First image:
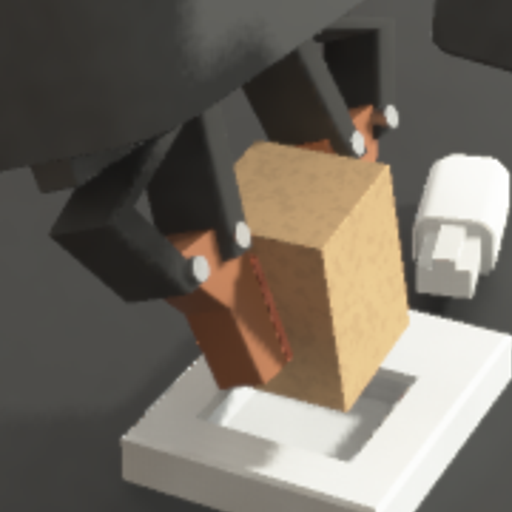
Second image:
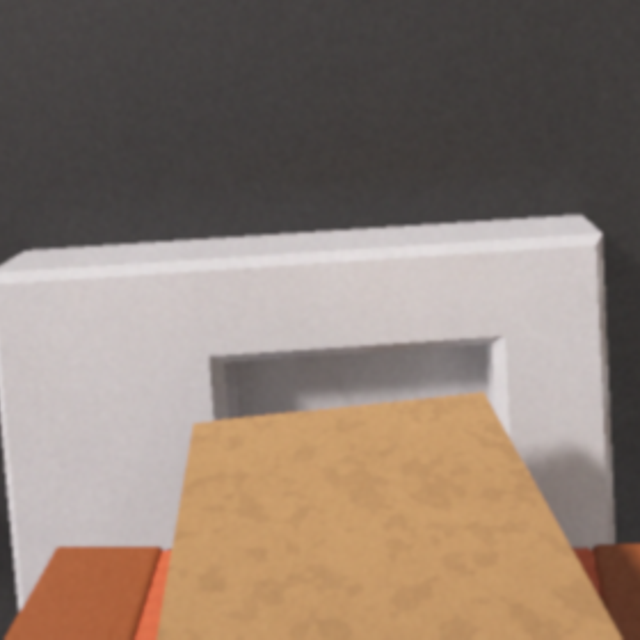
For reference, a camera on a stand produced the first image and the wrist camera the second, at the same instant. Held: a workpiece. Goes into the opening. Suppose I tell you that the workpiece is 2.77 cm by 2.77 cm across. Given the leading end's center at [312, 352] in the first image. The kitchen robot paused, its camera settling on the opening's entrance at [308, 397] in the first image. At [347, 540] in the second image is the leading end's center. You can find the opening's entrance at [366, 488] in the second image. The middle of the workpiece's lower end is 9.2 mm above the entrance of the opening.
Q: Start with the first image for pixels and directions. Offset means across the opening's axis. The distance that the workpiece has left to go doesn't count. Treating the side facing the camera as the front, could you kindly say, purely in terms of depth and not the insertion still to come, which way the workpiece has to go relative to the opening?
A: Toward the front
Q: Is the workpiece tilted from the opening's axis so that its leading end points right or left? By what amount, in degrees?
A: right, 7°
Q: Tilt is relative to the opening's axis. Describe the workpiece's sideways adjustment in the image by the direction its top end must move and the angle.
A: Right, 7°
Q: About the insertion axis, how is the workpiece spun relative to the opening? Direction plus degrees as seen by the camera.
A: CW 2°
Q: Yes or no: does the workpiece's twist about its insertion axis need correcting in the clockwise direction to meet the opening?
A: No
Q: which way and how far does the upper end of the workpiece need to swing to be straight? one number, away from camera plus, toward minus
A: +6°
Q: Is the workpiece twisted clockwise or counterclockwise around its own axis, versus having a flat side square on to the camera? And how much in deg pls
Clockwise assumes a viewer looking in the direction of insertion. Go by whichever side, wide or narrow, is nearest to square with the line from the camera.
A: clockwise, 32°
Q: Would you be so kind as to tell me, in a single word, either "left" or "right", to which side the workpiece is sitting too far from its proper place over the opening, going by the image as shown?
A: right
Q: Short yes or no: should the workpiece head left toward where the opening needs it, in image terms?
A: Yes
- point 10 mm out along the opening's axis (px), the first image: [307, 352]
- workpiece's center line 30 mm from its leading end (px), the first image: [292, 222]
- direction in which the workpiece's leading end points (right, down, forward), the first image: [0.19, 0.88, 0.44]
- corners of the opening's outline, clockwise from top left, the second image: [221, 367], [493, 348], [507, 606], [241, 627]
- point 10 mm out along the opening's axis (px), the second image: [364, 546]
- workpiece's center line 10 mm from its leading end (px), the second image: [358, 617]
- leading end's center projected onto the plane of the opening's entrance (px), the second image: [351, 488]
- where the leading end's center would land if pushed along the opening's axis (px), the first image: [312, 393]
